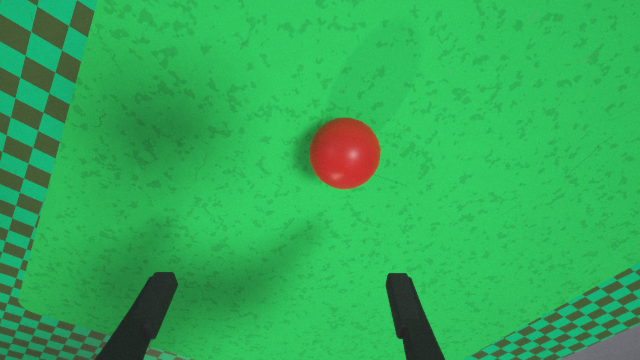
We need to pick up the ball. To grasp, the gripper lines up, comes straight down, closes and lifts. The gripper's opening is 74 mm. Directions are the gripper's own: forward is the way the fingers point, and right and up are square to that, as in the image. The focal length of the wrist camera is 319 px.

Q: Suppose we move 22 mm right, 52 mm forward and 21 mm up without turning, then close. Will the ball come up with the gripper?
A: Yes.

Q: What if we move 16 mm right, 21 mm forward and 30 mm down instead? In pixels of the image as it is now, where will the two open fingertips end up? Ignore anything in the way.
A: (243, 284) and (403, 285)

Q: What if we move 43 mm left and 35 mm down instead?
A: (90, 333) and (271, 332)

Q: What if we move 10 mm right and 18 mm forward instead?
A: (219, 240) and (403, 241)

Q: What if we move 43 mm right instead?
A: (300, 278) and (505, 279)

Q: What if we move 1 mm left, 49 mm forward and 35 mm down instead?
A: (221, 246) and (358, 247)

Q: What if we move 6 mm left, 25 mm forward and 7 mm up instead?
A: (178, 216) and (361, 217)

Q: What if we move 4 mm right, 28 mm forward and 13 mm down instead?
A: (214, 245) and (378, 246)

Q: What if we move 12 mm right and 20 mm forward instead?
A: (224, 237) and (405, 238)
